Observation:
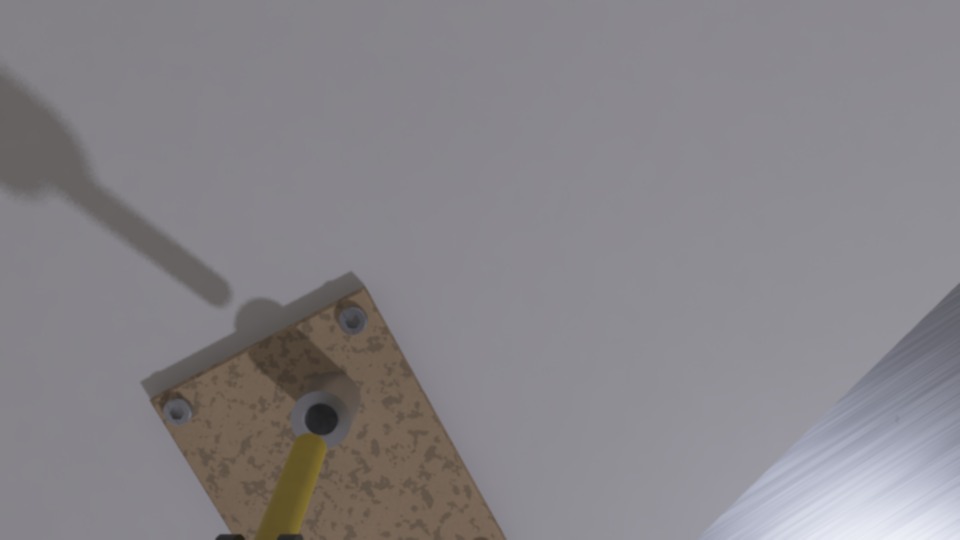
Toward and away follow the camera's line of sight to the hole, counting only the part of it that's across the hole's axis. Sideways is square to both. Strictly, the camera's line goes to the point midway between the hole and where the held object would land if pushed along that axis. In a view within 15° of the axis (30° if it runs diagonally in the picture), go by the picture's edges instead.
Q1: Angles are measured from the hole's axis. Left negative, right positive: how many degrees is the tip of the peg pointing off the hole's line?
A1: -4°
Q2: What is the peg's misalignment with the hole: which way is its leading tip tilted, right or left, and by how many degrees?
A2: Left, 4 degrees
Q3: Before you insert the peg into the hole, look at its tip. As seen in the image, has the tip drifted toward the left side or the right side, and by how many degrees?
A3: The left side, 4 degrees
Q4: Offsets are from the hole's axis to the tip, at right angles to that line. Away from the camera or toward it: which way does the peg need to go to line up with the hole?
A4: toward
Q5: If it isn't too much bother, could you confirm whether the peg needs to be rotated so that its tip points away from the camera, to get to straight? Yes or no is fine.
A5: Yes
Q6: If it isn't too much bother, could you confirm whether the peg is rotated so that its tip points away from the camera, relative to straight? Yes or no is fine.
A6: No
